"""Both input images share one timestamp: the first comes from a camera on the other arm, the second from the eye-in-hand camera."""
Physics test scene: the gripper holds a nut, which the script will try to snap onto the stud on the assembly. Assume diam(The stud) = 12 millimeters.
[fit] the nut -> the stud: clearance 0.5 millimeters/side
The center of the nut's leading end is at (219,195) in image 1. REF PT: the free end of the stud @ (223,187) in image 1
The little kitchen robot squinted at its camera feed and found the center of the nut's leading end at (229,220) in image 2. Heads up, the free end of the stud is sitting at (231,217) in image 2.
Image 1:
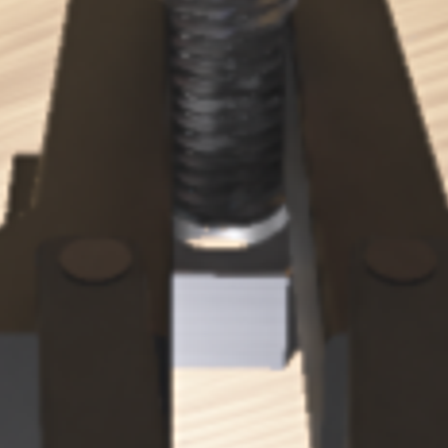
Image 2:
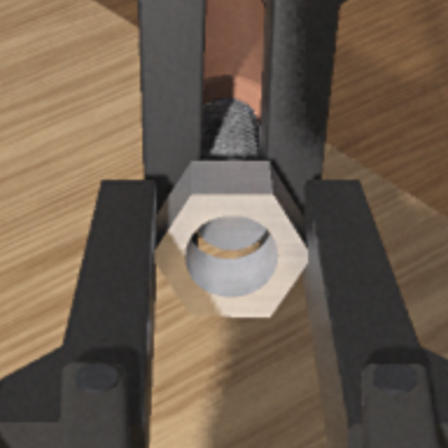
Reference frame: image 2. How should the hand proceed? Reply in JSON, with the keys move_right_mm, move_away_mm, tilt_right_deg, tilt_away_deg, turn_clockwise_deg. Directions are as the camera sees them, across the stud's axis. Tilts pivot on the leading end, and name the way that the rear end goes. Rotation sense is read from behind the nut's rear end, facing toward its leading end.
{"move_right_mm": 0.4, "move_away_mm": 0.1, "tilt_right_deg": 0, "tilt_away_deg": 0, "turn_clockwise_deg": 0}
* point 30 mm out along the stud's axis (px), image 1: (220,447)
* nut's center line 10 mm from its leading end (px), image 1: (217,286)
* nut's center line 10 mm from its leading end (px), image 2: (231,256)
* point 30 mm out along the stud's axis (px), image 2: (239,336)
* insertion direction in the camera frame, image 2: [0.01, -0.33, 0.94]
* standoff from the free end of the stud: 0.9 mm
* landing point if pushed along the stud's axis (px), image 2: (229,217)
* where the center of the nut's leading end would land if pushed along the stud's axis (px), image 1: (219,187)
